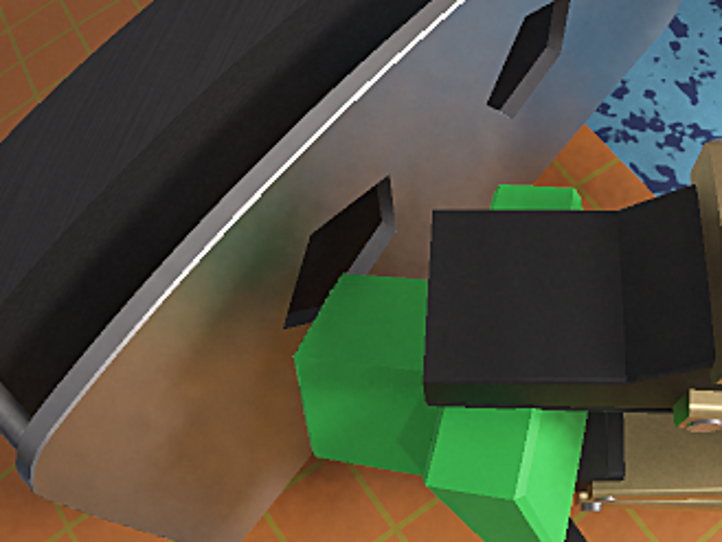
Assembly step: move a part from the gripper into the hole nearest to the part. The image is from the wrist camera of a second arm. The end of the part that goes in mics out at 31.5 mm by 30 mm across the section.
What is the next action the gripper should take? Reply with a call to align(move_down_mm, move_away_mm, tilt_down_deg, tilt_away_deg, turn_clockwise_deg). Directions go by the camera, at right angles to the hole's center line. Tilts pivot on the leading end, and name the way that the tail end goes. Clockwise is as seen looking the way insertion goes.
align(-16.9, 1.8, 27, 10, 0)
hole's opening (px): [345, 258]
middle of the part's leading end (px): [335, 366]
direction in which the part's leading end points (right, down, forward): [-0.95, -0.10, 0.30]
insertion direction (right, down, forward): [-0.81, -0.56, 0.19]
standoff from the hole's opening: 11.3 mm
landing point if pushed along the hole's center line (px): [288, 331]
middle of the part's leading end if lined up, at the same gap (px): [393, 291]
